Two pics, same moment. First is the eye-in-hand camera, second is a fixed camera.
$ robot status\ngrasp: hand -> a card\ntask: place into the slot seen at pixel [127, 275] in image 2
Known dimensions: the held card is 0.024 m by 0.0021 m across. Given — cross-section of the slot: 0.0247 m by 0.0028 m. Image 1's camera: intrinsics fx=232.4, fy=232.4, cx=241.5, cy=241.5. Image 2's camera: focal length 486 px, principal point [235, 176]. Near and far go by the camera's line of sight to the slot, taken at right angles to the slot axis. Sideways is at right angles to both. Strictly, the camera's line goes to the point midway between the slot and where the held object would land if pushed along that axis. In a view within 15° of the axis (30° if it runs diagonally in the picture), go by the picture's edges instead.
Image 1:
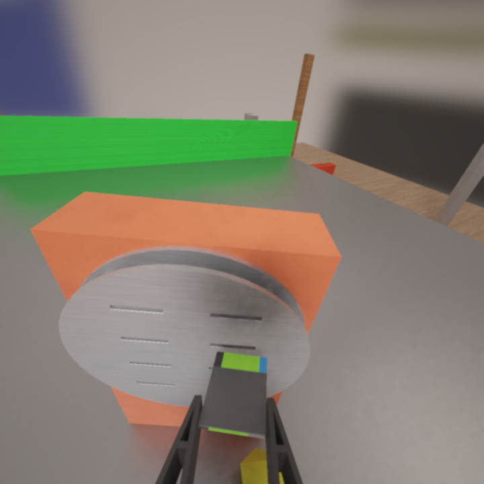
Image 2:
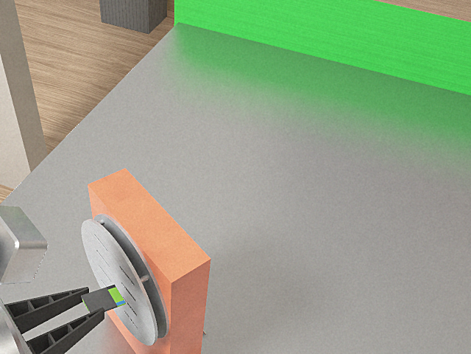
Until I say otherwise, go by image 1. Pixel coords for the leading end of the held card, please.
[241, 355]
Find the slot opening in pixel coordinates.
[236, 317]
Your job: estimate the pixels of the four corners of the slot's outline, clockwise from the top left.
[210, 313], [262, 317], [261, 321], [210, 317]
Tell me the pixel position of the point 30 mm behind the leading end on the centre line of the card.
[232, 425]
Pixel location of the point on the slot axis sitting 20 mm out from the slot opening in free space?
[234, 358]
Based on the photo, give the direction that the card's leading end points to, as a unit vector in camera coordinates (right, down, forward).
[0.11, -0.40, 0.91]
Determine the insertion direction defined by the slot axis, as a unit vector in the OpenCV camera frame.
[0.02, -0.58, 0.82]
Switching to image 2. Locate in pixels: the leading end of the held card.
[120, 294]
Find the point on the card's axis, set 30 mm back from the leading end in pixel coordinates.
[88, 305]
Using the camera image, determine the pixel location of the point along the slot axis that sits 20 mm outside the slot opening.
[107, 287]
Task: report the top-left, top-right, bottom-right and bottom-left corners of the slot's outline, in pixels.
[119, 265], [134, 284], [134, 286], [119, 267]
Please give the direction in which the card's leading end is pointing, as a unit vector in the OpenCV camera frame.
[0.79, -0.18, 0.58]
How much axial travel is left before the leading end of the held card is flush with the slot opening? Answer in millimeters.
11 mm
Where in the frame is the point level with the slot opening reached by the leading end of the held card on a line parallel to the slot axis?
[130, 288]
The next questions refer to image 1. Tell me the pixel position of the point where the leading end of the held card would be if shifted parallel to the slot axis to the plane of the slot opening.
[242, 335]
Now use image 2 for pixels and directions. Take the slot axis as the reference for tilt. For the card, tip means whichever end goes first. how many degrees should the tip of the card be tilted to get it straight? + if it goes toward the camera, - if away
+6°
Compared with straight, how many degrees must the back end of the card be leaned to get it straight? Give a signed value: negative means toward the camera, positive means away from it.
+6°
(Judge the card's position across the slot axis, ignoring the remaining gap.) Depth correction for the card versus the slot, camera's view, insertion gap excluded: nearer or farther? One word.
nearer
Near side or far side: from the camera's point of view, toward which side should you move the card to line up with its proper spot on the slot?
Near side
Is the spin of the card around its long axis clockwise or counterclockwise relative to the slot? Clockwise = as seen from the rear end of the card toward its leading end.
counterclockwise
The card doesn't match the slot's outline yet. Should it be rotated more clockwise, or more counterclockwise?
It should be rotated more clockwise.
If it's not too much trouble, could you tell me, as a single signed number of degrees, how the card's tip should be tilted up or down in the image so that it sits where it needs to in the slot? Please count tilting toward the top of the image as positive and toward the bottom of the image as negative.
+11°
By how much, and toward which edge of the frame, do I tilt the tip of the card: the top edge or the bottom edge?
11° toward the top edge
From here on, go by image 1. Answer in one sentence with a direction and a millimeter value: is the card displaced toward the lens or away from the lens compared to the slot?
It is displaced 15 mm away from the lens.
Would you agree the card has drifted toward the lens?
No
